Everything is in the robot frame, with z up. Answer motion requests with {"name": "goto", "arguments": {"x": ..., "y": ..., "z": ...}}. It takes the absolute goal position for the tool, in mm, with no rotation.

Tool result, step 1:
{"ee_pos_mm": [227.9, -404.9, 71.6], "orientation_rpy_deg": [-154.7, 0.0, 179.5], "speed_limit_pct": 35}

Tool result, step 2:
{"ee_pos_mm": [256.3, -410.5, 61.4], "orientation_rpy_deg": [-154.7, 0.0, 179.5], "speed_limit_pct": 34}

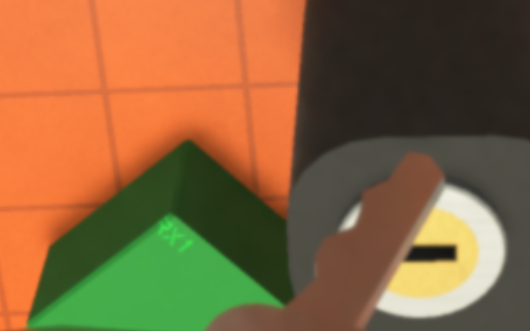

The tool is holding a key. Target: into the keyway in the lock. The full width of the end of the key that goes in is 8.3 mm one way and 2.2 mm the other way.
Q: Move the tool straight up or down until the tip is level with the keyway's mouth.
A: {"name": "goto", "arguments": {"x": 256.3, "y": -410.5, "z": 59.0}}

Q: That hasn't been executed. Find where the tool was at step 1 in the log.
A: [227.9, -404.9, 71.6]
